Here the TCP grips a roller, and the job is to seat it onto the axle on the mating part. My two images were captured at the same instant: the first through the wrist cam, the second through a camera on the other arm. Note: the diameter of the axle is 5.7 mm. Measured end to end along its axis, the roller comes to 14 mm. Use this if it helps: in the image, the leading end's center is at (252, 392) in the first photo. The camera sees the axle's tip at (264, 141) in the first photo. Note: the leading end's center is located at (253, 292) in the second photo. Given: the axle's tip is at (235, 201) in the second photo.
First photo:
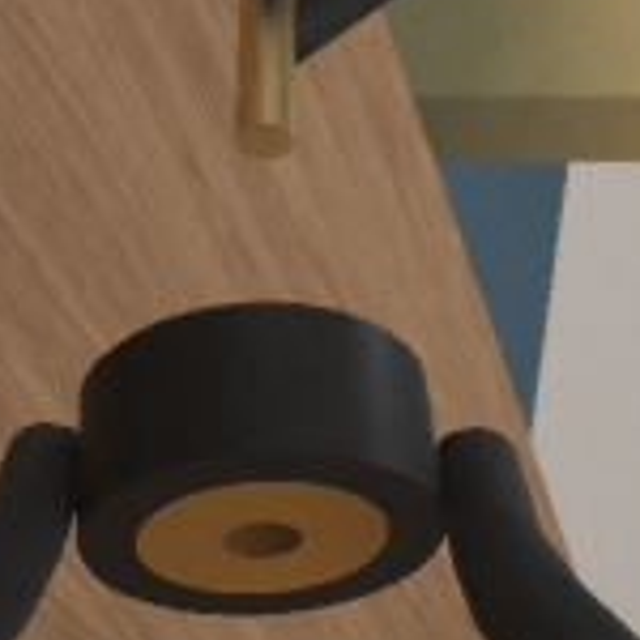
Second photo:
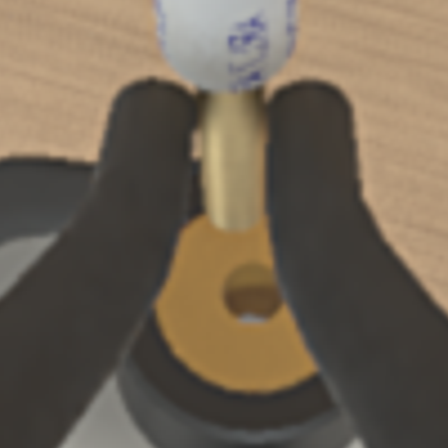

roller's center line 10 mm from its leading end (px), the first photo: (259, 498)
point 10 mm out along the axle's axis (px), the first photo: (262, 229)
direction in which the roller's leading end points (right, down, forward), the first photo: [-0.04, -0.77, 0.63]
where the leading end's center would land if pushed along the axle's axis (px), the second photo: (251, 194)
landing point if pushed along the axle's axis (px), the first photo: (258, 150)
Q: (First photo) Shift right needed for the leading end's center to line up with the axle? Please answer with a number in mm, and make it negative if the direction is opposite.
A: 0.6
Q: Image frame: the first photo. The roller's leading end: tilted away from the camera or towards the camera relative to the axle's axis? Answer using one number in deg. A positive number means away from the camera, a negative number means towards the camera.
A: 3
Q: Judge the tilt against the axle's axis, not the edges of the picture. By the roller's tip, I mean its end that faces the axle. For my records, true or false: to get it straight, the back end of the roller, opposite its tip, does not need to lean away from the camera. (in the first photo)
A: False
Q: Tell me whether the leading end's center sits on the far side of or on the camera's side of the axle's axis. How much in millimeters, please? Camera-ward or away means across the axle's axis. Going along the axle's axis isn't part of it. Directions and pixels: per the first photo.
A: far side, 1.5 mm
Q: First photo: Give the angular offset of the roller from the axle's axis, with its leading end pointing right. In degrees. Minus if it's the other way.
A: -4
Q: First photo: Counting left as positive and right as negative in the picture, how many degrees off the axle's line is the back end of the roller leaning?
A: -4°
